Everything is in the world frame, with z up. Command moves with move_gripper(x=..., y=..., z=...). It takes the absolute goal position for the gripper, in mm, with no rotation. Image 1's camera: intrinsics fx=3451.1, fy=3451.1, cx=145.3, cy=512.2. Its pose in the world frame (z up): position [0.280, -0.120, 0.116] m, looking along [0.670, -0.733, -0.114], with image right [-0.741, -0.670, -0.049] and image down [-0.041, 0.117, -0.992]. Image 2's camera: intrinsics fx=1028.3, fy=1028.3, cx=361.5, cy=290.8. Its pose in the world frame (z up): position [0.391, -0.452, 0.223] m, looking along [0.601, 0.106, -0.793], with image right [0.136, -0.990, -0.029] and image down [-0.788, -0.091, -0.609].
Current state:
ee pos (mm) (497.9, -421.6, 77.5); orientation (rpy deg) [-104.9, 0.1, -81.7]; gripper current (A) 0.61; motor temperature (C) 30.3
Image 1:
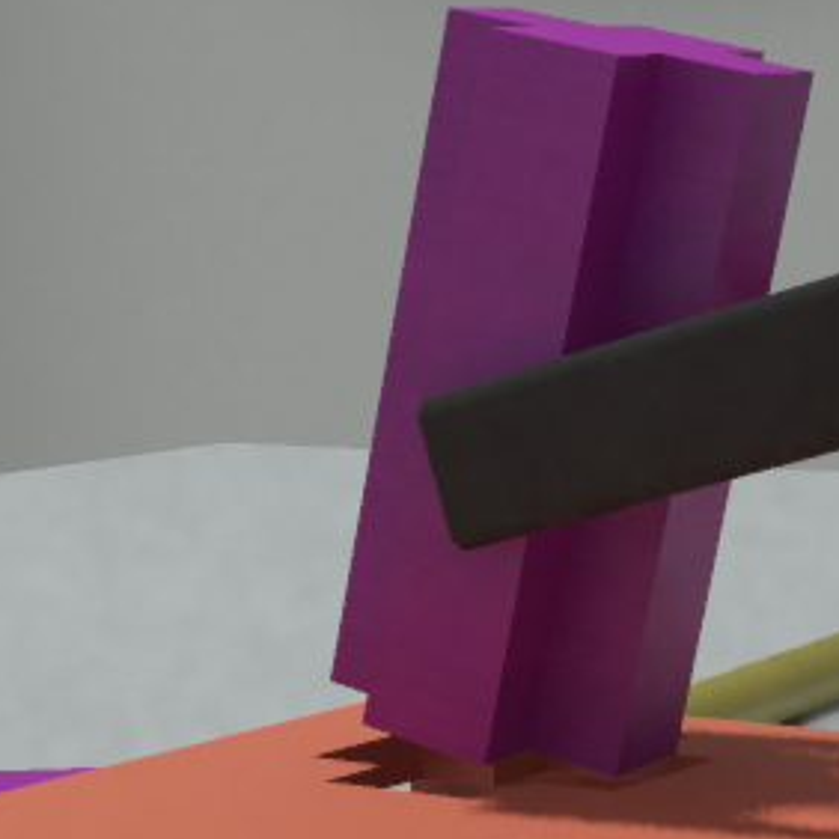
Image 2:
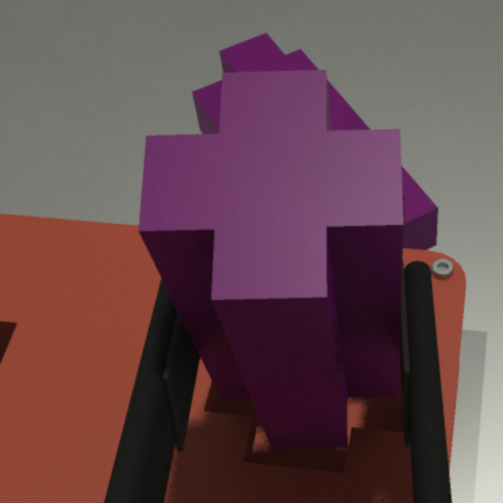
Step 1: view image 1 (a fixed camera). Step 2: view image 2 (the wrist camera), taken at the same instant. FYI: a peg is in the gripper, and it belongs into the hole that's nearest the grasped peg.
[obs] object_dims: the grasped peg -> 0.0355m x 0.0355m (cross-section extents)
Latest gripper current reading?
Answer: 0.61 A
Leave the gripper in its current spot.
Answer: move_gripper(x=497.9, y=-421.6, z=77.5)
